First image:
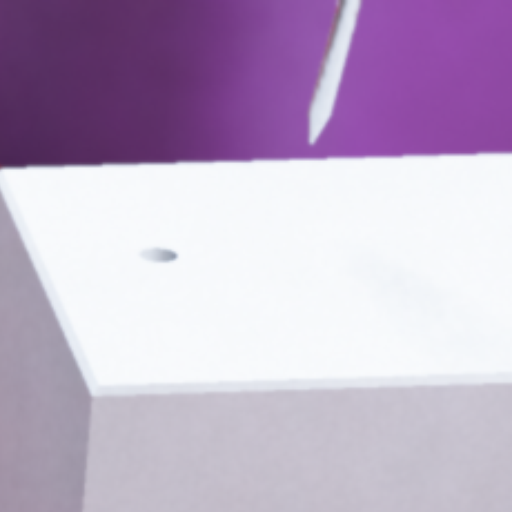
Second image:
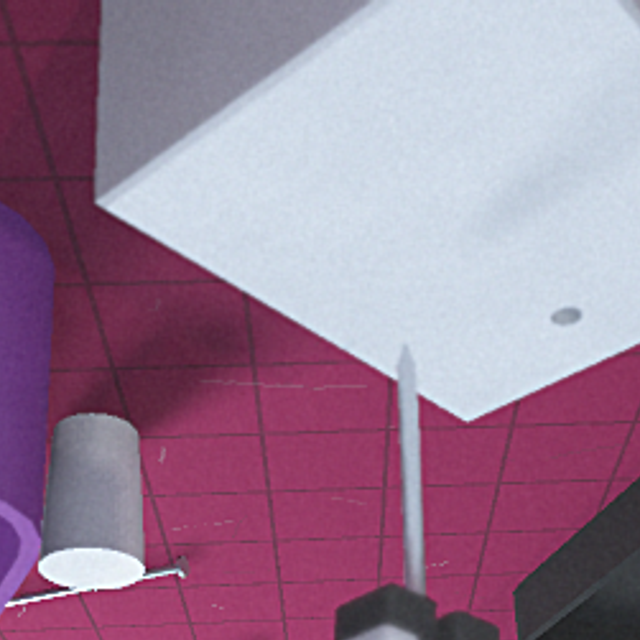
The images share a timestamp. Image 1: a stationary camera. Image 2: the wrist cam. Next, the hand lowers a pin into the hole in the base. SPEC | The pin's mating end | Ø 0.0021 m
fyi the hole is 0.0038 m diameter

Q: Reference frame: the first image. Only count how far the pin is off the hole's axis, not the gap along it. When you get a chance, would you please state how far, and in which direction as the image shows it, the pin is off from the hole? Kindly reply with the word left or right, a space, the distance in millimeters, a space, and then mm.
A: right 13 mm
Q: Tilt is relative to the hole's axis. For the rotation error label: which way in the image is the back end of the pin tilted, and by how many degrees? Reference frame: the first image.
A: Right, 8°
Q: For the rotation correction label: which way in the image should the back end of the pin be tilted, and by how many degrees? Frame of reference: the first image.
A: Left, 8°
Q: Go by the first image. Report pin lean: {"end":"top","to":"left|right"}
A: {"end":"top","to":"right"}
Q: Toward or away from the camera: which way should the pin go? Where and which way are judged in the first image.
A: Toward the camera
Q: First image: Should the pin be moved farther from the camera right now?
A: No
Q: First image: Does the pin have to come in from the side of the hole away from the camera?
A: Yes
